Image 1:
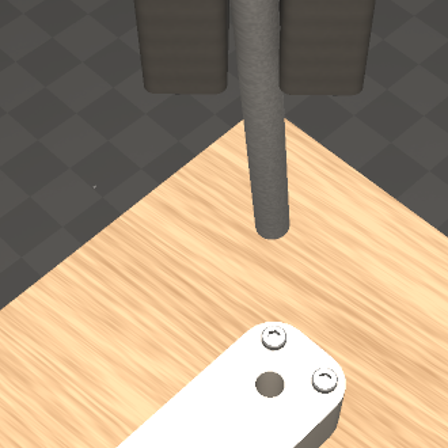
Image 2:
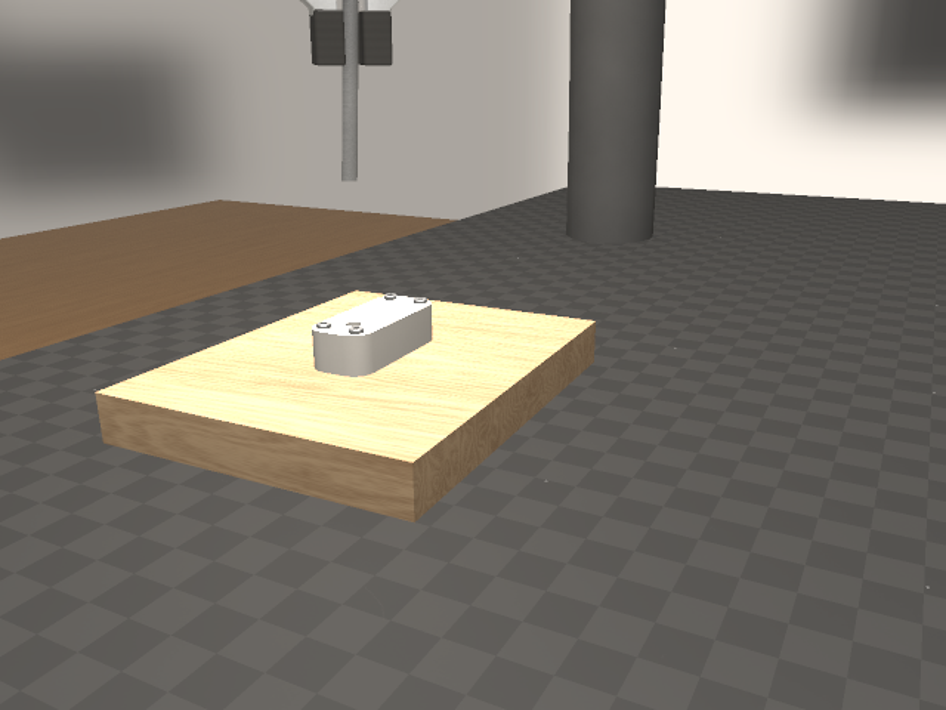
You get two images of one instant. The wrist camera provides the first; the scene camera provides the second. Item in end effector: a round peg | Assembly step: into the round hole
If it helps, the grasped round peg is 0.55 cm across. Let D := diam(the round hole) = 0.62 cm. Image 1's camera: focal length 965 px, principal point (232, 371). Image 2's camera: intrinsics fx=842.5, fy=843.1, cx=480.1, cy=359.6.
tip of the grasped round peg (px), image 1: (272, 224)
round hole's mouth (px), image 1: (269, 384)
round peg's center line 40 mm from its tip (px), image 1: (258, 50)
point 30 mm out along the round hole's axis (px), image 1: (274, 310)
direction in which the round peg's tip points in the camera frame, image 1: [0.08, 0.39, 0.92]
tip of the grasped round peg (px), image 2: (349, 181)
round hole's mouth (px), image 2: (353, 324)
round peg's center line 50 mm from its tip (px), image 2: (350, 33)
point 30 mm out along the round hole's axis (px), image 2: (349, 246)
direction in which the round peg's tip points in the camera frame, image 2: [-0.04, 0.97, 0.23]
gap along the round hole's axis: 0.0539 m
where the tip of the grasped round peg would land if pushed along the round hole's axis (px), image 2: (357, 325)
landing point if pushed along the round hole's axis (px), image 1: (265, 377)

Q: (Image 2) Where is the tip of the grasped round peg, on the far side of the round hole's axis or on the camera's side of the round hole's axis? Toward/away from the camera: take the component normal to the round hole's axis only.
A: camera's side

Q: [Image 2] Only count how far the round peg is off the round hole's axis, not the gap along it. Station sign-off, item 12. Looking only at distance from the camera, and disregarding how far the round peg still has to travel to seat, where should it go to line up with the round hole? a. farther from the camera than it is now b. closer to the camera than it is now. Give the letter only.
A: a

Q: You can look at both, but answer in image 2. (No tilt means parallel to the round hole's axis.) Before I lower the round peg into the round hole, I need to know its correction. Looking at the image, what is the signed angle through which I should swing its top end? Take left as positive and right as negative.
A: 3°

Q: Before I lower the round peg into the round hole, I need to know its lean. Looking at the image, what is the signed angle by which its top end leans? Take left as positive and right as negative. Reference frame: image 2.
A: -3°

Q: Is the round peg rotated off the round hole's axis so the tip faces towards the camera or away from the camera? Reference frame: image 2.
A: towards

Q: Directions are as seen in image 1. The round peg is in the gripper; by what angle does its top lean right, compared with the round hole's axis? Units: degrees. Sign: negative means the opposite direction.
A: -4

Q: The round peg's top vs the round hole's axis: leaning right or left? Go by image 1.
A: left

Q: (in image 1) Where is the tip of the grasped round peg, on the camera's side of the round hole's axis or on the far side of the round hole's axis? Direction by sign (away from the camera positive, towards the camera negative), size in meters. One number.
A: +0.0015

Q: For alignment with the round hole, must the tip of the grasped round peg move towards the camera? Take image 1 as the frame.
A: yes
